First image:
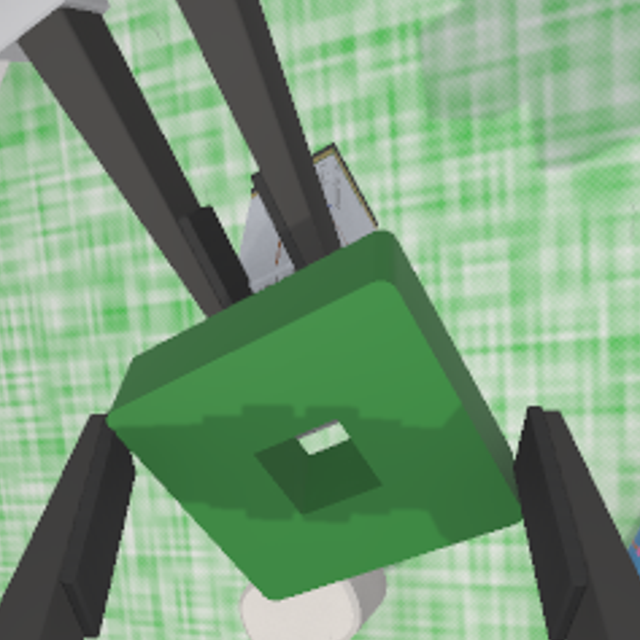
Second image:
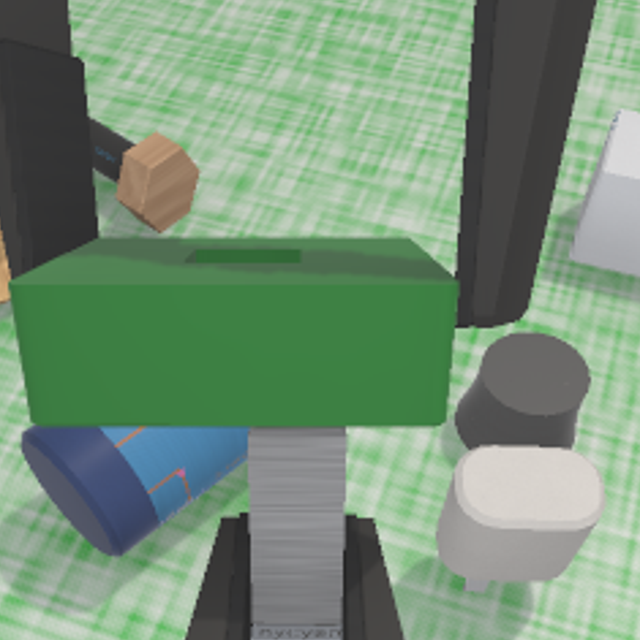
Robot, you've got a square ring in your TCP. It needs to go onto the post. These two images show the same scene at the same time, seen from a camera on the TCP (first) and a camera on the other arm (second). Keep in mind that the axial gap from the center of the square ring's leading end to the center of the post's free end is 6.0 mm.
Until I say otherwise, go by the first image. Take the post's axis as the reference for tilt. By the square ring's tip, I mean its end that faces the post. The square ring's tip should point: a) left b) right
a

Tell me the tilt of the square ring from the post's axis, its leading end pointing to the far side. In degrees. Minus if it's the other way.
2.7

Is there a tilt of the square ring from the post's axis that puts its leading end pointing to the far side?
yes

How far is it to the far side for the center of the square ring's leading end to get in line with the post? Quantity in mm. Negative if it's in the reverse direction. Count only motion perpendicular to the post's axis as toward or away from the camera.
5.0

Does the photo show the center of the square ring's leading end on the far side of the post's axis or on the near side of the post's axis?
near side

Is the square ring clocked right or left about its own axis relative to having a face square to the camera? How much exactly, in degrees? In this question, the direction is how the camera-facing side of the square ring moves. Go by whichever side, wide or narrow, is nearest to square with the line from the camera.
34.3° left

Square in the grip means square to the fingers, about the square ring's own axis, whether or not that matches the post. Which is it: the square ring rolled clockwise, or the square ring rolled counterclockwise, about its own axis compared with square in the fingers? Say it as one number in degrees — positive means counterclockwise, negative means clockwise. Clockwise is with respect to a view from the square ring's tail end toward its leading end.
29.3
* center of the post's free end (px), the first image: [298, 409]
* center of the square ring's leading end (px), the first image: [324, 410]
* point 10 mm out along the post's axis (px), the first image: [294, 451]
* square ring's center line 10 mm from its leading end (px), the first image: [320, 452]
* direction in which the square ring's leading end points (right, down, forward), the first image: [0.10, -0.67, 0.73]
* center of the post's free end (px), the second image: [297, 418]
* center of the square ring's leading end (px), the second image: [248, 374]
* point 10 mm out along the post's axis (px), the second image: [297, 338]
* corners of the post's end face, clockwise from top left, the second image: [258, 408], [338, 408], [340, 428], [253, 428]
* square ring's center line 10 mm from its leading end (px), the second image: [246, 289]
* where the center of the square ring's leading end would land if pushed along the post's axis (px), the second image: [249, 421]
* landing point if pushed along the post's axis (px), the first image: [325, 385]

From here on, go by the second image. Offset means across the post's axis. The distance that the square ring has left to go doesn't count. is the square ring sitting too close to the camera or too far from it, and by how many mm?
too close to the camera, 1.8 mm

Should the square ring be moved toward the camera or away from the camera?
away from the camera
